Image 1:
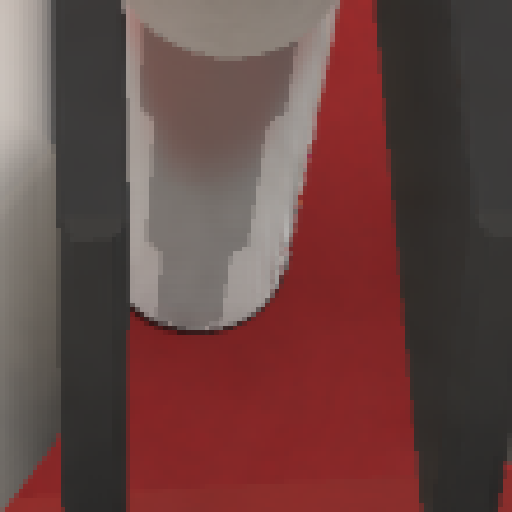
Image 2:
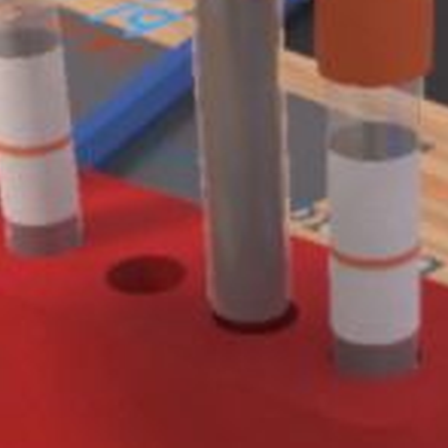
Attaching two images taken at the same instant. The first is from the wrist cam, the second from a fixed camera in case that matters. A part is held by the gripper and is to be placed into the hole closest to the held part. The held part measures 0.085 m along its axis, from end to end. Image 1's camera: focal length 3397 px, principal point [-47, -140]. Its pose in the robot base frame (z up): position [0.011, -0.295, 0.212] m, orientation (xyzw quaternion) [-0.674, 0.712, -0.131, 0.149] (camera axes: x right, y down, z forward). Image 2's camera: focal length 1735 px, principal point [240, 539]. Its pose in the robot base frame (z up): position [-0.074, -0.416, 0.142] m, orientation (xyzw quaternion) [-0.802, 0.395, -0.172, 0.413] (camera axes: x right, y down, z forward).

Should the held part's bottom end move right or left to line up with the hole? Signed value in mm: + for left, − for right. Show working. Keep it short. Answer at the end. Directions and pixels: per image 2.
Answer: Leading end at [251, 303], hole at [255, 313]
Gap along the axis ≈ 1.6 mm
Pushed straight in, it lands at [251, 316]
Its miss has a component of 3.6 px left
Scale that way ≈ 8.73 px/mm
Offset = 3.6 / 8.73 = 0.4 mm
So: -0.4
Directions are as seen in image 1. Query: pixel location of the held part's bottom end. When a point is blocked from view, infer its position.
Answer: [196, 244]
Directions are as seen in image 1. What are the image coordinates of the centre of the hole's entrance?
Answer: [194, 241]
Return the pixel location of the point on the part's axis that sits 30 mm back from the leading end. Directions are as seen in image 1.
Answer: [218, 45]
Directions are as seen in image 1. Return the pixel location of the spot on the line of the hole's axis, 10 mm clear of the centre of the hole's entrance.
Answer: [200, 182]
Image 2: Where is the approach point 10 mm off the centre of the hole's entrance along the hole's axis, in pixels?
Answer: [251, 234]
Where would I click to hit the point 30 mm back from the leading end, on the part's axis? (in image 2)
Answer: [237, 48]
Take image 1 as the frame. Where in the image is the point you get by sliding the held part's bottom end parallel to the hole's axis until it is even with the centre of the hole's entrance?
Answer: [195, 253]
